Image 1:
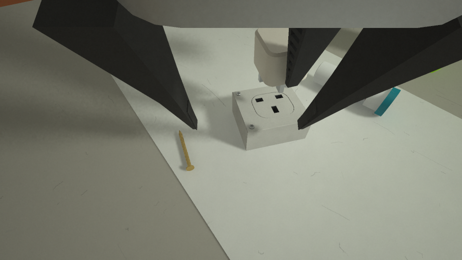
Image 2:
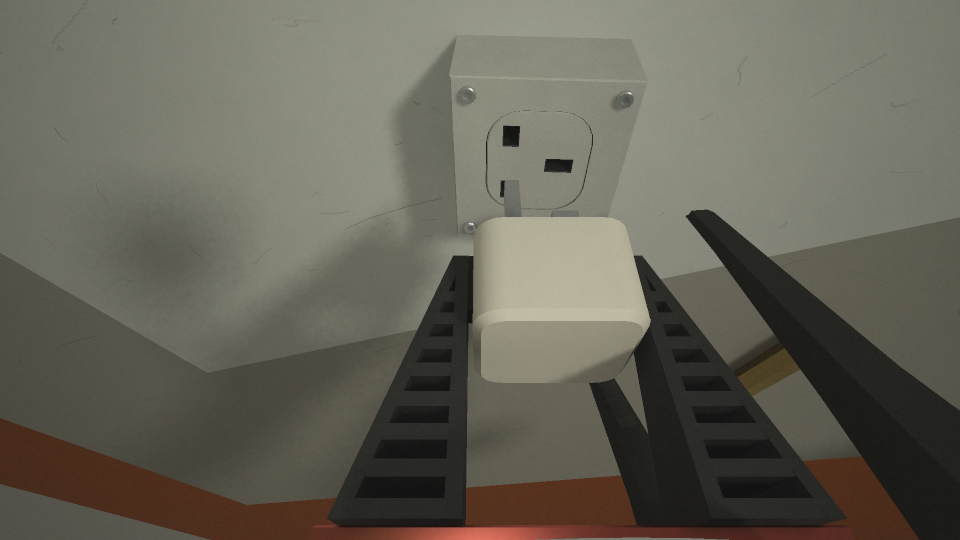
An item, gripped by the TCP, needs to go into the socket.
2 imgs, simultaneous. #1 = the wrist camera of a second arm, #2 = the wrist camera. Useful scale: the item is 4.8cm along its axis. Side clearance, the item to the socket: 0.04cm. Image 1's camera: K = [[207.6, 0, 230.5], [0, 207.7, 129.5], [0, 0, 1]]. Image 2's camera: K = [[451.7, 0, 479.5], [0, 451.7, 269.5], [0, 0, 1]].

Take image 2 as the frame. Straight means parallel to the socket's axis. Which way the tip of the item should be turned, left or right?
It should be turned to the right.

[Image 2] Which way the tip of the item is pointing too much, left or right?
It points too much to the left.

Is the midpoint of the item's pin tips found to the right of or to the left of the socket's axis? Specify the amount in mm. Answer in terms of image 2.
0 mm

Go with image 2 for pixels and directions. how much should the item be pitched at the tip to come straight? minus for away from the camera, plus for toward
-4°

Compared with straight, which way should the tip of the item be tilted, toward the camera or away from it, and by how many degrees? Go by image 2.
Away from the camera, 4°

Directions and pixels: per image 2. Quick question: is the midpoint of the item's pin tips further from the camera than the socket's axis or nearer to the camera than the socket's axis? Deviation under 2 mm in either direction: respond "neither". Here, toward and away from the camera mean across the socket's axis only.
neither

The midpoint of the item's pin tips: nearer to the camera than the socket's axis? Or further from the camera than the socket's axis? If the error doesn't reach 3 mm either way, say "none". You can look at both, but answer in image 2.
none
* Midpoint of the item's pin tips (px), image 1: [276, 84]
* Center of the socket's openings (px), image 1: [272, 104]
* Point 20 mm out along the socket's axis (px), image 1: [275, 89]
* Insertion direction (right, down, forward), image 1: [0.00, 0.63, 0.78]
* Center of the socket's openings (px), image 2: [536, 165]
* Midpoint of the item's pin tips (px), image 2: [539, 213]
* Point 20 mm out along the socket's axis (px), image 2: [538, 202]
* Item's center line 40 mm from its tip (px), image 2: [552, 325]
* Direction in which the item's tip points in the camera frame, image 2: [0.00, -0.80, 0.61]
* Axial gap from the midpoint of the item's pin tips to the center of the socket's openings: 25 mm
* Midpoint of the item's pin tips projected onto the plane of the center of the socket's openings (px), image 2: [537, 165]
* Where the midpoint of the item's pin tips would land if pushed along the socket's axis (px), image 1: [272, 104]

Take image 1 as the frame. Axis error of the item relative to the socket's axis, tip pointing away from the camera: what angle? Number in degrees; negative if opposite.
5

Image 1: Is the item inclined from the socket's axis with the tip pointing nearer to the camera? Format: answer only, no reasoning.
No

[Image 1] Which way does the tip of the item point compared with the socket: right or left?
Right

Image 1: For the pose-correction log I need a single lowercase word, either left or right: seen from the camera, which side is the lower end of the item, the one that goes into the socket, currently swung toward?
right
